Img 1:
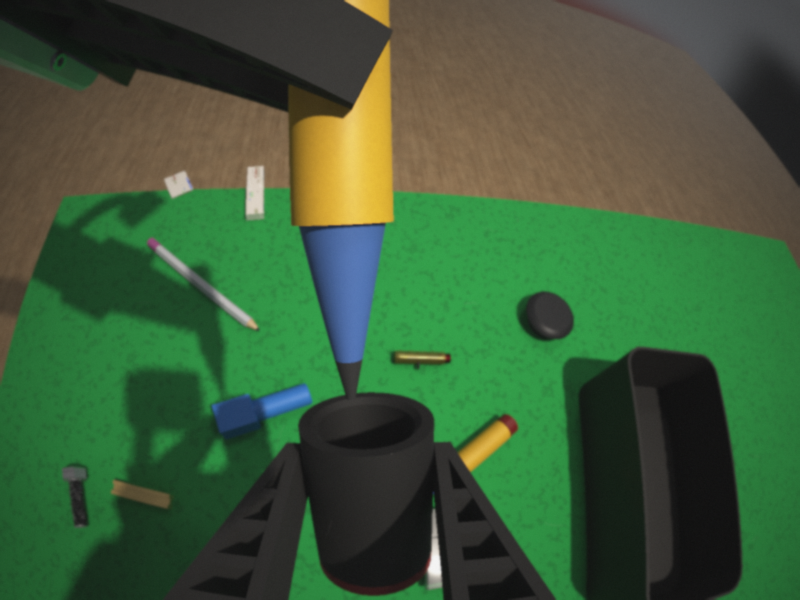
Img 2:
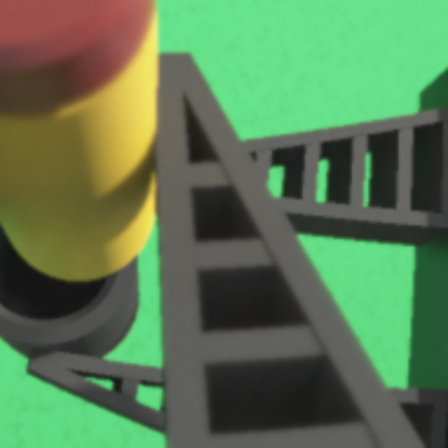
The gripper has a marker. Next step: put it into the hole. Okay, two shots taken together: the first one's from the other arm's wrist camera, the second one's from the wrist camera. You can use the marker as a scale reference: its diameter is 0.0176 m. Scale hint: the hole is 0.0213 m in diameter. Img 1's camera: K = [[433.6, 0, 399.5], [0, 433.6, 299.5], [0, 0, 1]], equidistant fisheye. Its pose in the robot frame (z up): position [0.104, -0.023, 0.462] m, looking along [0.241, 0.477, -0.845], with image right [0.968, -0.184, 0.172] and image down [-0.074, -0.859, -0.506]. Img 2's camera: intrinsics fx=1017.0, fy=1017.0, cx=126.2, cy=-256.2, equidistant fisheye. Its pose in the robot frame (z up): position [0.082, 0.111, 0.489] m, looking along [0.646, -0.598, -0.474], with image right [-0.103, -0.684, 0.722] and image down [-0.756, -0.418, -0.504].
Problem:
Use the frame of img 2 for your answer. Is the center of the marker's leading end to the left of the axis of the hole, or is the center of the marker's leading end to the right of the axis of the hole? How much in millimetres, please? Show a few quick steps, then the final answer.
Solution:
Leading end at (92, 261), hole at (43, 254)
Gap along the axis ≈ 9.4 mm
Pushed straight in, it lands at (96, 273)
Its miss has a component of 53.1 px right
Scale that way ≈ 6.42 px/mm
Offset = 53.1 / 6.42 = 8.3 mm
So: right, 8.3 mm
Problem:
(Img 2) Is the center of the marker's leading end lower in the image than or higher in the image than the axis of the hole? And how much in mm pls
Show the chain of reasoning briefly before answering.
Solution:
Leading end at (92, 261), hole at (43, 254)
Gap along the axis ≈ 9.4 mm
Pushed straight in, it lands at (96, 273)
Its miss has a component of 18.3 px toward the bottom of the picture
Scale that way ≈ 6.05 px/mm
Offset = 18.3 / 6.05 = 3.0 mm
So: lower, 3.0 mm
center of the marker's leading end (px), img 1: (351, 398)
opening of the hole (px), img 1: (366, 420)
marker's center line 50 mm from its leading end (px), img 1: (339, 123)
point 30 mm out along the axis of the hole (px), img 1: (359, 282)
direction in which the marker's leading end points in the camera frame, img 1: [0.02, 0.98, 0.21]
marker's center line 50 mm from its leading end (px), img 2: (67, 168)
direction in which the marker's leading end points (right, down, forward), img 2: [0.02, 0.65, 0.76]
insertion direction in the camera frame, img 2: [0.02, 0.65, 0.76]
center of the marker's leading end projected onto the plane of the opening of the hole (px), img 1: (354, 440)
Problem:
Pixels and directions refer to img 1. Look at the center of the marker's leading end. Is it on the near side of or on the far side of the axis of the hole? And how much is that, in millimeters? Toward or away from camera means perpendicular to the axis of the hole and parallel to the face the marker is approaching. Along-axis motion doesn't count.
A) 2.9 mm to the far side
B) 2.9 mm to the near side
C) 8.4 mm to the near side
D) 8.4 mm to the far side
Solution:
C
